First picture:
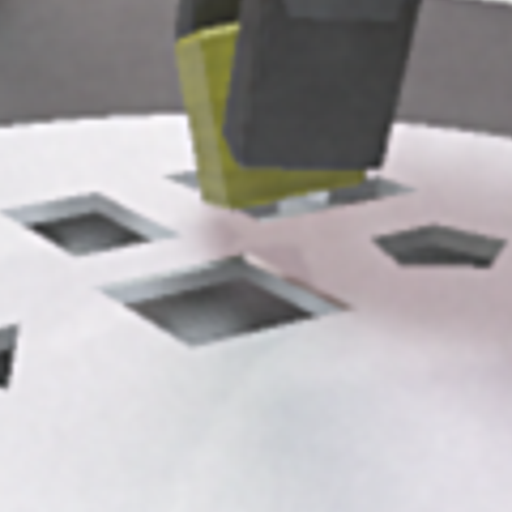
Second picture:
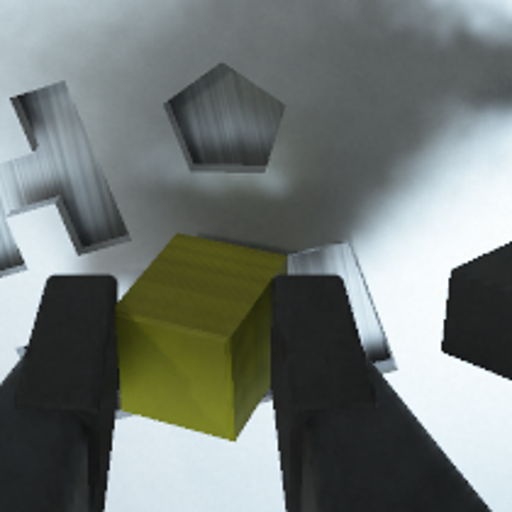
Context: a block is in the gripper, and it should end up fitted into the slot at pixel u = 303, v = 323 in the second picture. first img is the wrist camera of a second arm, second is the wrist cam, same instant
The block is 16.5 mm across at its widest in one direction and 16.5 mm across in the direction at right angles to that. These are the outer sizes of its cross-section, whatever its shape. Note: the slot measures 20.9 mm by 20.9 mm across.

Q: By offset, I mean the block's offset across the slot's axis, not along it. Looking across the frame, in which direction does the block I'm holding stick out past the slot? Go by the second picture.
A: To the left.
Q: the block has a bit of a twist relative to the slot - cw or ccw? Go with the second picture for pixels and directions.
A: cw
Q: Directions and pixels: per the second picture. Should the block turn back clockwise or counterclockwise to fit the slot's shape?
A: counterclockwise
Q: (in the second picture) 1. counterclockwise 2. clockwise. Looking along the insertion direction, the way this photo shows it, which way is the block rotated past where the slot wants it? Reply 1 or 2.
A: 2
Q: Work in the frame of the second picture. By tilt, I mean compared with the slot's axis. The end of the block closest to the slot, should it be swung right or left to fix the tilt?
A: It should be swung left.
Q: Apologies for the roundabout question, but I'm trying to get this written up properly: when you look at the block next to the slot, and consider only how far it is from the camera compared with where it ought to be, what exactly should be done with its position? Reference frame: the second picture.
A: Move it farther from the camera
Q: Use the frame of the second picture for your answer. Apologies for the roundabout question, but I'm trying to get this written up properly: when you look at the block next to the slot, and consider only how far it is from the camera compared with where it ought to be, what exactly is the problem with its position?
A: It's too close to the camera
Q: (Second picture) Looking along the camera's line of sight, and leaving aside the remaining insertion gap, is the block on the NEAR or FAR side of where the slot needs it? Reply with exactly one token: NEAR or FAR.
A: NEAR
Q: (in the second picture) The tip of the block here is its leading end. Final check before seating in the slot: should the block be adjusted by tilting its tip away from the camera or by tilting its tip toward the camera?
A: It should be adjusted by tilting its tip 11° away from the camera.
